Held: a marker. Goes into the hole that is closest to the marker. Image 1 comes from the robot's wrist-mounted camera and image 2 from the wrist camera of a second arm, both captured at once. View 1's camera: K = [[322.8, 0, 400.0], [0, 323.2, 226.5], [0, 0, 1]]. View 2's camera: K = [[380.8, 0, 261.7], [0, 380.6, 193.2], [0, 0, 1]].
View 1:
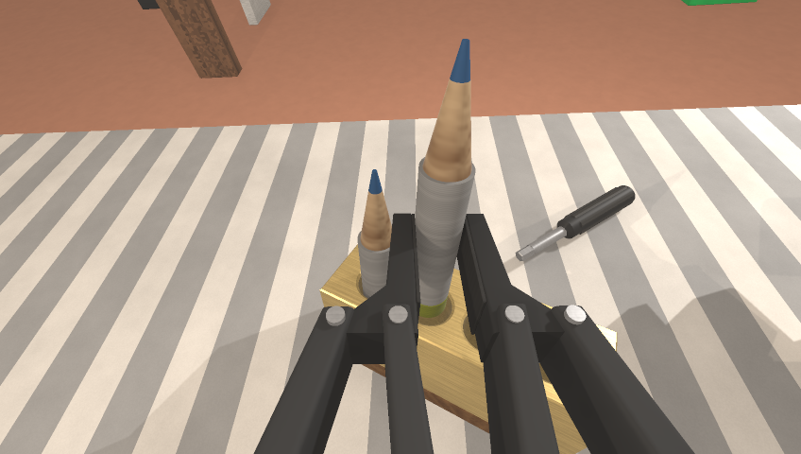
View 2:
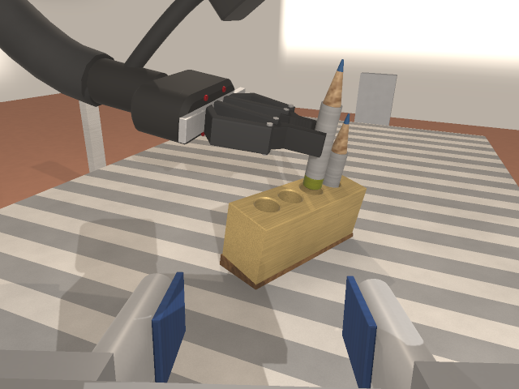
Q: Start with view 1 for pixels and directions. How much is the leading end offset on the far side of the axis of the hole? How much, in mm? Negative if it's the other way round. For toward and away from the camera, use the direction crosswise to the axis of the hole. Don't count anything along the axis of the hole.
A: -0.6
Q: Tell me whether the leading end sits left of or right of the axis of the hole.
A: left
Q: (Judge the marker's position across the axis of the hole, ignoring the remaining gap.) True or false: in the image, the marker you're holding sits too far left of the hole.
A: True
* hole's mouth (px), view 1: (430, 303)
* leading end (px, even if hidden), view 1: (427, 302)
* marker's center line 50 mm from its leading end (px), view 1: (439, 220)
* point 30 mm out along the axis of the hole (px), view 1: (436, 260)
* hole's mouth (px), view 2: (311, 188)
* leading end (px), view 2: (312, 185)
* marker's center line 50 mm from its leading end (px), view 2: (325, 130)
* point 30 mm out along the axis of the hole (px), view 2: (319, 156)
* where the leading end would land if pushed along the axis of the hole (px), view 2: (311, 187)
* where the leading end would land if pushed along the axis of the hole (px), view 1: (426, 304)
